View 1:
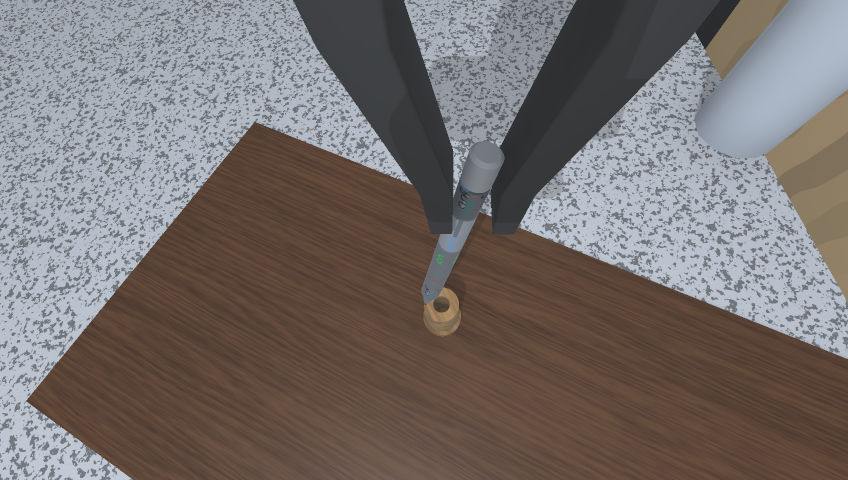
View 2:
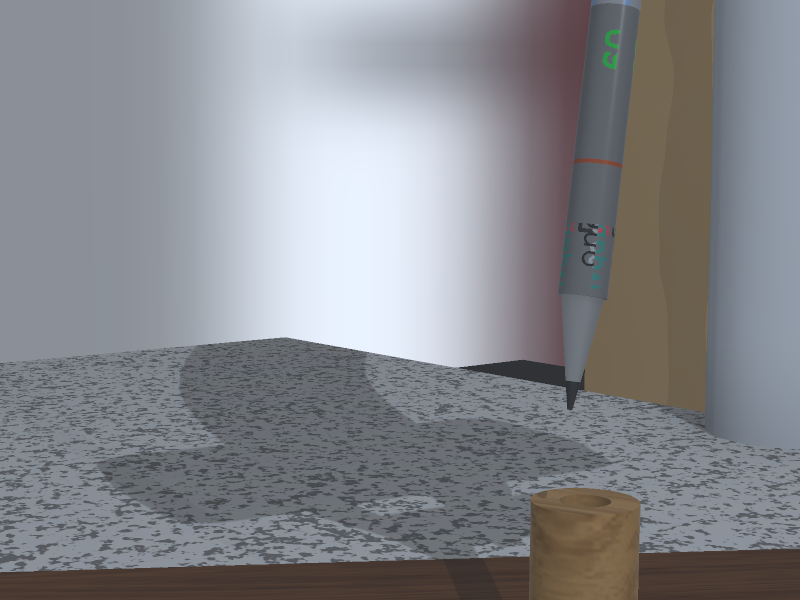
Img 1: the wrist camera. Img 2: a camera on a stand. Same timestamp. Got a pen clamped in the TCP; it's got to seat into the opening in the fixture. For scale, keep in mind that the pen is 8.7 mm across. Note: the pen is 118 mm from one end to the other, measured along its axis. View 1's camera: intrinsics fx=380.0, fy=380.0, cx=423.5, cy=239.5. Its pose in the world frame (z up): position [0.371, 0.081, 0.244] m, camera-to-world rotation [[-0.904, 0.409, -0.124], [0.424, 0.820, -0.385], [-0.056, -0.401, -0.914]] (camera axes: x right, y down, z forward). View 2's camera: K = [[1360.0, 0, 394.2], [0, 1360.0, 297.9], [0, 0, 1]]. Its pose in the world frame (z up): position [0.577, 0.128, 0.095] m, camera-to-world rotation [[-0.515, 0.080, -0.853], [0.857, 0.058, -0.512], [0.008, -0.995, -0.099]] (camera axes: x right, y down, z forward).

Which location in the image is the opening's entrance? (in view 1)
x=441, y=304
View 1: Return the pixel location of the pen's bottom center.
x=425, y=304
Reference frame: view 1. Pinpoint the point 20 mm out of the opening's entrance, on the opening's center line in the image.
x=440, y=294
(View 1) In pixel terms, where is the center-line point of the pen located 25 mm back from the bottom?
x=432, y=287
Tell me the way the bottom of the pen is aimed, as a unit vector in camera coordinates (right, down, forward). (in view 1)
[-0.12, 0.46, 0.88]
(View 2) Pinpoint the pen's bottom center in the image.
x=569, y=409
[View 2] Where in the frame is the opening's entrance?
x=585, y=500
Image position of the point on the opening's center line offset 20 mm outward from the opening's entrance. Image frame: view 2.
x=587, y=392
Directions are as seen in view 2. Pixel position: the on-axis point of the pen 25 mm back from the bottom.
x=585, y=268
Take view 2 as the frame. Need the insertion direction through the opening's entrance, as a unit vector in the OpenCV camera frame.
[-0.01, 1.00, 0.10]
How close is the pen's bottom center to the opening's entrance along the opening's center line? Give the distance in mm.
18.3 mm
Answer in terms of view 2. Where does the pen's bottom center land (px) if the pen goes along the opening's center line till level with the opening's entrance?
x=567, y=512
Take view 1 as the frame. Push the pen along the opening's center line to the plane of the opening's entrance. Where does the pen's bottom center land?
x=426, y=312
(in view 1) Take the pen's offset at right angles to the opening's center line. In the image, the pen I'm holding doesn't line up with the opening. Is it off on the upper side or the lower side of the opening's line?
lower
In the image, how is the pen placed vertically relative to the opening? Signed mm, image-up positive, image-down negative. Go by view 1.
-4.5 mm
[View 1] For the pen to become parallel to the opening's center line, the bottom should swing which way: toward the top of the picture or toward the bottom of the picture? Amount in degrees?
4° up
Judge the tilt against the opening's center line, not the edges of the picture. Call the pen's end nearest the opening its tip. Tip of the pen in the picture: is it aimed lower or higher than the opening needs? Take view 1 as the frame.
lower
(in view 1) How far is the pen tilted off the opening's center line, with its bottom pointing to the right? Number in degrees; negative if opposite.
-10
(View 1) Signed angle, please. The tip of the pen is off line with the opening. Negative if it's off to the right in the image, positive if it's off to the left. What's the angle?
10°
